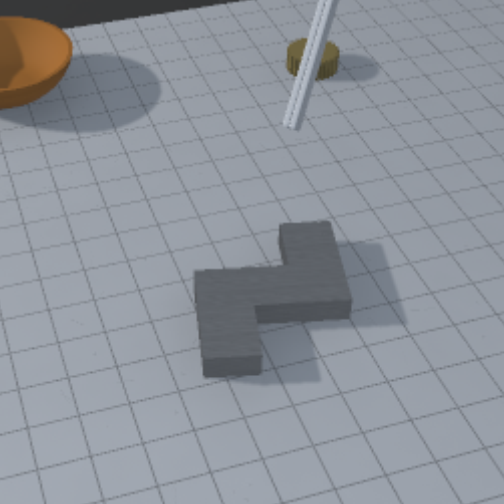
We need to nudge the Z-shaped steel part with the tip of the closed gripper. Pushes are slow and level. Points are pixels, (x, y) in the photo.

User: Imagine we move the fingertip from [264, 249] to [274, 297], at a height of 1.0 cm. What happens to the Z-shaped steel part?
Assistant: It slides along with almost no turn.
